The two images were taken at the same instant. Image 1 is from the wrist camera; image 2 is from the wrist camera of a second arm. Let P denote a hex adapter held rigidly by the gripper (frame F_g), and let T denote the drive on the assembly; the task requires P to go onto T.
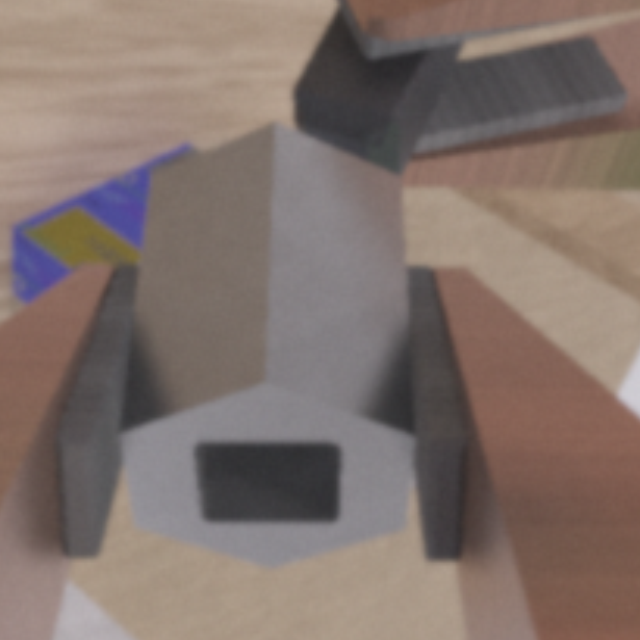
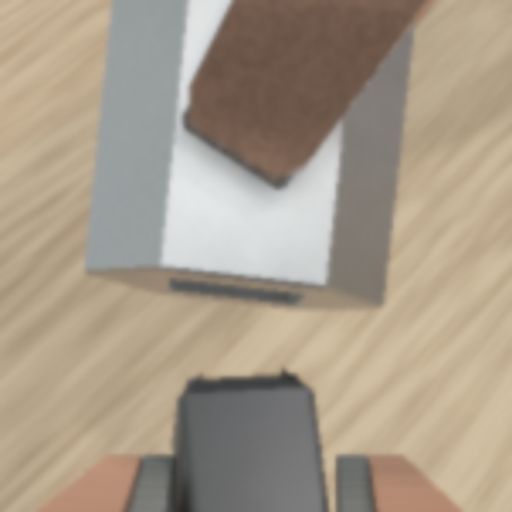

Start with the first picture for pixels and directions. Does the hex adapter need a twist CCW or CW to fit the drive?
It needs a 2° twist CCW.
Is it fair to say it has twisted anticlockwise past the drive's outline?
No
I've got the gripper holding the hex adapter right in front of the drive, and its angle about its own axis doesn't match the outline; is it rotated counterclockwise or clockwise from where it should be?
It's rotated 2° clockwise from where it should be.
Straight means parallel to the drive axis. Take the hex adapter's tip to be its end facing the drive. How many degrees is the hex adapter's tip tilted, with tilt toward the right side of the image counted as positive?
-18°
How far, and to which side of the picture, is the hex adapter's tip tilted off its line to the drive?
18° to the left
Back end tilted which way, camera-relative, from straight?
Toward the camera.
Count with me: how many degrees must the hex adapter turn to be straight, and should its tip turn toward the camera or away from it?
17 degrees, toward the camera.
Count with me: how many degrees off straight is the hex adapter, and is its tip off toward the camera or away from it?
17 degrees, away from the camera.
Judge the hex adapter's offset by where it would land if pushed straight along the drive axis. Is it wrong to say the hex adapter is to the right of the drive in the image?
Yes
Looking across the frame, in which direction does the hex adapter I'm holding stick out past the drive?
To the left.
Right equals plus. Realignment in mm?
2 mm
